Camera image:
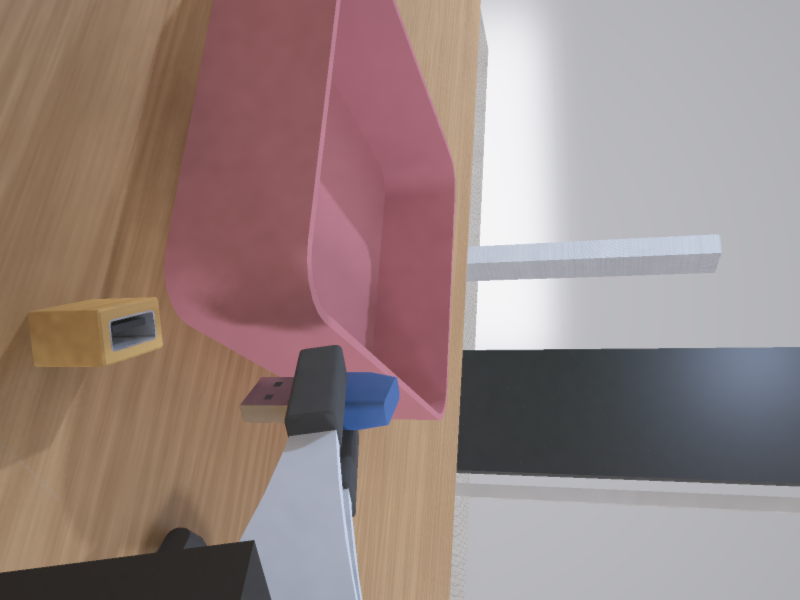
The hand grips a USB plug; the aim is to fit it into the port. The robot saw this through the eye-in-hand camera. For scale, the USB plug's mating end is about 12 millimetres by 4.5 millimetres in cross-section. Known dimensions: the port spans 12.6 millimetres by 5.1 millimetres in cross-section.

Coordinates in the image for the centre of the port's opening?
(133, 329)
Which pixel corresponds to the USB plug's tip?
(252, 398)
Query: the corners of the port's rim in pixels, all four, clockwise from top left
(109, 322), (152, 311), (155, 337), (113, 350)
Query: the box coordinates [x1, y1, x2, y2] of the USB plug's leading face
[238, 376, 265, 422]
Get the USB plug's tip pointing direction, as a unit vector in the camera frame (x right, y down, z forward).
[-0.96, 0.03, 0.27]
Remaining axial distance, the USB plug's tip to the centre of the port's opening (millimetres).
8.2 mm
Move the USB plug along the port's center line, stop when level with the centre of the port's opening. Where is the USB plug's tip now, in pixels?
(219, 398)
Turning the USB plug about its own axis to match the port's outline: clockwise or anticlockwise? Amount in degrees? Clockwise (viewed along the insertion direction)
17° clockwise
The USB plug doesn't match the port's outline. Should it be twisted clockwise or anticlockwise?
clockwise
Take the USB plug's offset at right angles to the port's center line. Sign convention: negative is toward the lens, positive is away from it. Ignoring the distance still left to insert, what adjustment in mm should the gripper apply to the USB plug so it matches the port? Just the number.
-31.5
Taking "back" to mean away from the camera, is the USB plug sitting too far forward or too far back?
too far back
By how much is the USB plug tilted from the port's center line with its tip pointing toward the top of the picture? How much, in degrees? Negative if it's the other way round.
0
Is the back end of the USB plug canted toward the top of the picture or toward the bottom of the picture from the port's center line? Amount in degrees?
0°
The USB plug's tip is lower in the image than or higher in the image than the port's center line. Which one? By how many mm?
14.0 mm lower
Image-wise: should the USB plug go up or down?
Up
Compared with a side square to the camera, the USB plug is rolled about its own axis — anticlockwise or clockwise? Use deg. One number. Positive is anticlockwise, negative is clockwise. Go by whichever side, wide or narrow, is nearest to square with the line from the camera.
+33
